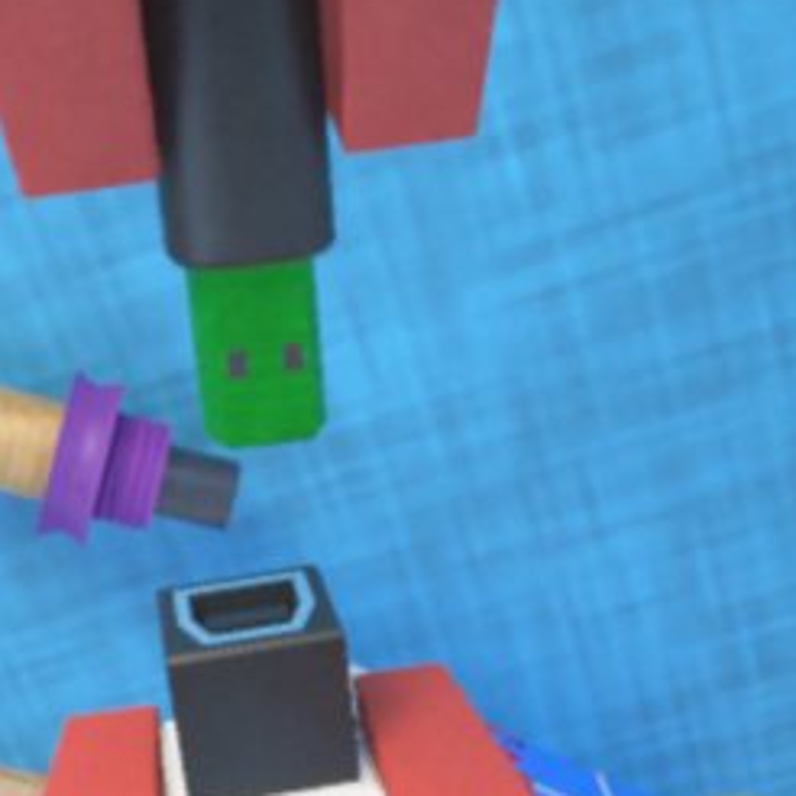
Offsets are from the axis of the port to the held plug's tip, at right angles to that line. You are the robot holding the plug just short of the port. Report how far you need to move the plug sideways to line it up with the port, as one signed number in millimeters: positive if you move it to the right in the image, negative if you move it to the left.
-3.1 mm
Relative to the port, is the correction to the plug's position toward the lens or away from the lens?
Away from the lens
